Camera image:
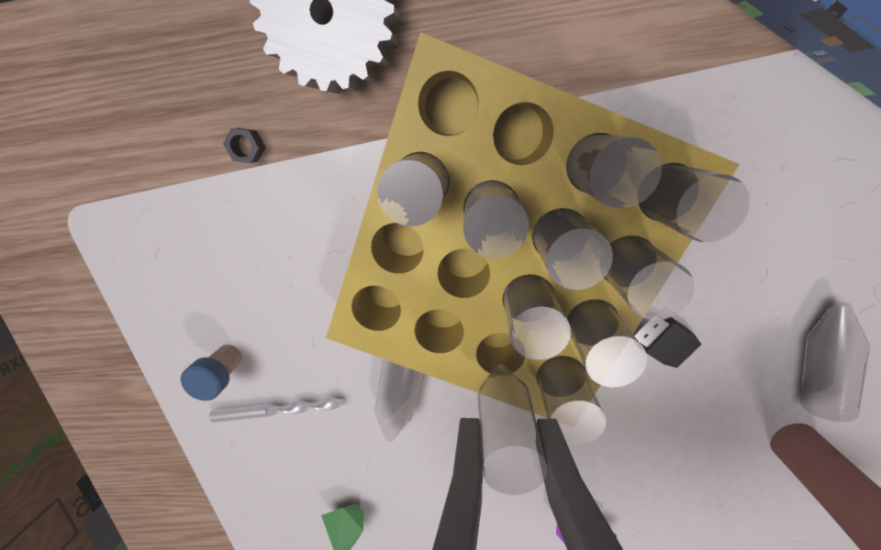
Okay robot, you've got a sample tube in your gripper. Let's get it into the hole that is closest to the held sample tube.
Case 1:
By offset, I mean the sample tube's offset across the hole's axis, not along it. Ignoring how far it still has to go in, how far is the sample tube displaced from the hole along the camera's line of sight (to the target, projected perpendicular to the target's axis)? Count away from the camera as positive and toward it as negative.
+5.8 mm
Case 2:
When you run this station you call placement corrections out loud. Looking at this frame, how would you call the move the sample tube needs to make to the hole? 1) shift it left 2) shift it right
2
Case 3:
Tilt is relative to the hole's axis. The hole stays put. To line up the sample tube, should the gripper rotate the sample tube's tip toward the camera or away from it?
Rotate the tip 2° away from the camera.
